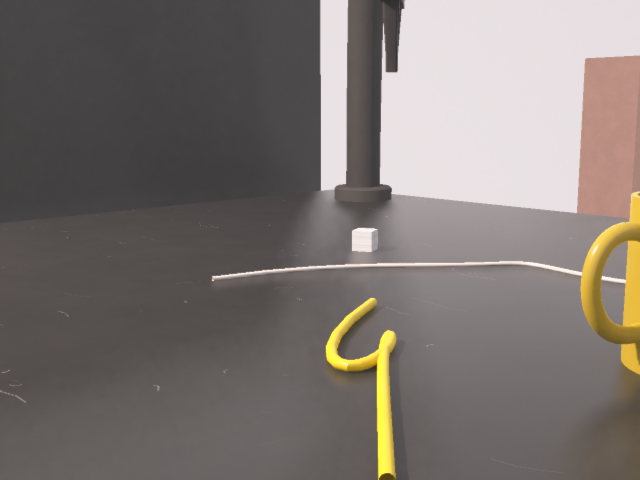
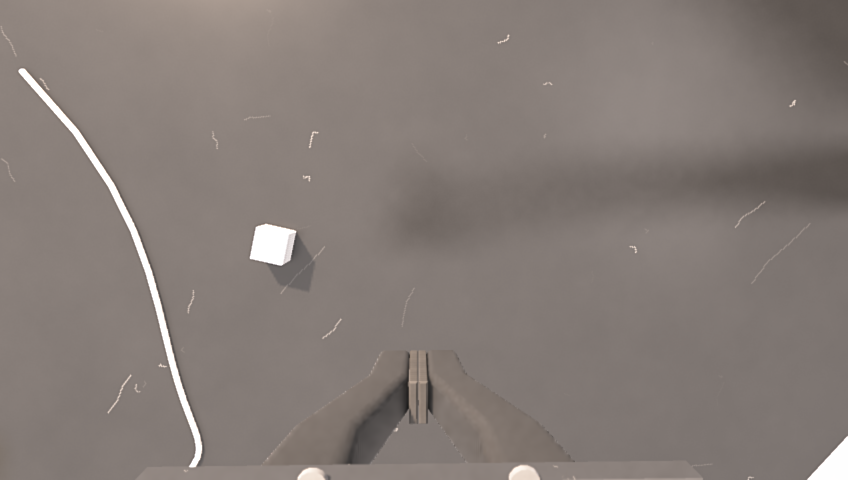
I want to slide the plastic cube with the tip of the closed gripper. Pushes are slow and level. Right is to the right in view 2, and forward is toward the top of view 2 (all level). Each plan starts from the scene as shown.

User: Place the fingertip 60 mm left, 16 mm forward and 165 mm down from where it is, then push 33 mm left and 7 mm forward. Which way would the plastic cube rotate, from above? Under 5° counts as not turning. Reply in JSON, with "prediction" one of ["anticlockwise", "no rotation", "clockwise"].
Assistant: {"prediction": "anticlockwise"}

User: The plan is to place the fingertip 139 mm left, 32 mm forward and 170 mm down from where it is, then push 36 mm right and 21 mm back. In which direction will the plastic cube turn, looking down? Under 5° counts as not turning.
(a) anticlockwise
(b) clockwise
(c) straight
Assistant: a

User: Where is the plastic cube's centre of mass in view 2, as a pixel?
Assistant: (273, 244)

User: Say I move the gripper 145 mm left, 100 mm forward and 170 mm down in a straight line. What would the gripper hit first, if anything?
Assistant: Nothing

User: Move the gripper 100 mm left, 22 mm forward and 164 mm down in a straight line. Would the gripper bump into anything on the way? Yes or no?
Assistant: Yes

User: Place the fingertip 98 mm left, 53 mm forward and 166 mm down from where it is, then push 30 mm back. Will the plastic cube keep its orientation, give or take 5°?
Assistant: No

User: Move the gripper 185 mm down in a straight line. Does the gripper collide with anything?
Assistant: Yes.

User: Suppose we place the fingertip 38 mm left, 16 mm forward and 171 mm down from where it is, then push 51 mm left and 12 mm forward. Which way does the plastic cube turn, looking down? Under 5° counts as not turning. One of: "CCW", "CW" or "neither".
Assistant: CCW
